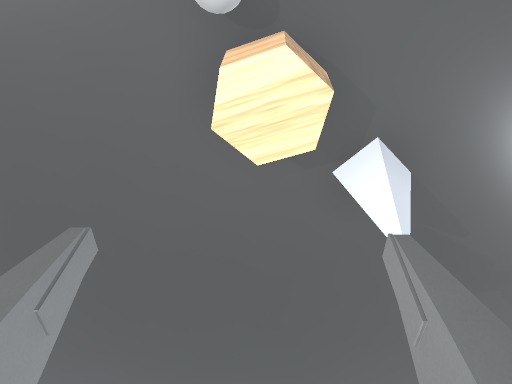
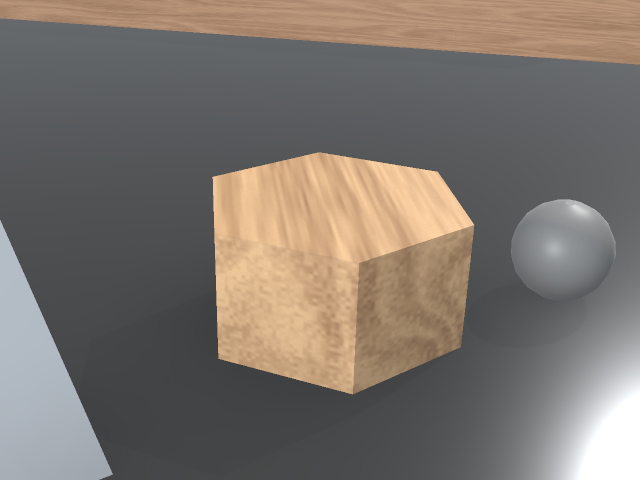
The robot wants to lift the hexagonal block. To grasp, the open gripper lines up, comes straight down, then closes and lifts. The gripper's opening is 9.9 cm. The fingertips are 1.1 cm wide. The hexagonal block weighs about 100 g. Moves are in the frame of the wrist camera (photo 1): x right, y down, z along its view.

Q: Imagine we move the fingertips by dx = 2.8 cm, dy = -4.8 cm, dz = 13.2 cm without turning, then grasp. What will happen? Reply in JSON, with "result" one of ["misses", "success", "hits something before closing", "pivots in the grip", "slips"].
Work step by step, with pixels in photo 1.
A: Open fingertips: [216, 145] and [359, 147]
Their height above the table: 3.2 cm
Way in: clear.
The fingers overlap it by 0.8 cm from their tips.
They meet a corner or a slope.
That's too steep for friction to hold.
Answer: {"result": "slips"}
